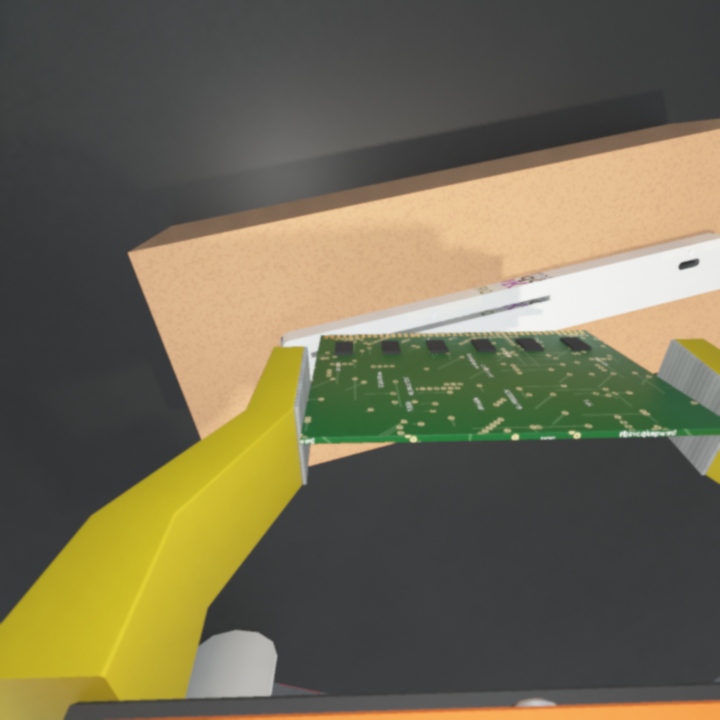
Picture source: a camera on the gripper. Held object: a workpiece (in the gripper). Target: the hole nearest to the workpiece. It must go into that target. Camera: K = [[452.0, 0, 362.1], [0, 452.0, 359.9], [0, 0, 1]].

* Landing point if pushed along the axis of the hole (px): (442, 325)
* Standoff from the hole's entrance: 9.8 mm
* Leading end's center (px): (453, 334)
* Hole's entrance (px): (434, 325)
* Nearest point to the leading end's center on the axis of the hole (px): (444, 335)
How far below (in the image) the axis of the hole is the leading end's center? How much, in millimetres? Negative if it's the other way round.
0.0
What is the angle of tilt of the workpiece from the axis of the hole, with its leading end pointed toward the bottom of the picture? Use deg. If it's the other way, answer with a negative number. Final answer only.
1
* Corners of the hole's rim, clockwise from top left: (315, 351), (546, 296), (546, 301), (317, 357)
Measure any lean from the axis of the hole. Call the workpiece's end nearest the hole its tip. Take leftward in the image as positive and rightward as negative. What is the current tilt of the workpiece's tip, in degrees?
-10°
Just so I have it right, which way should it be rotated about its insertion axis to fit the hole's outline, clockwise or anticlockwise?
Anticlockwise
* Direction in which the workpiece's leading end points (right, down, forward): [-0.02, -0.37, 0.93]
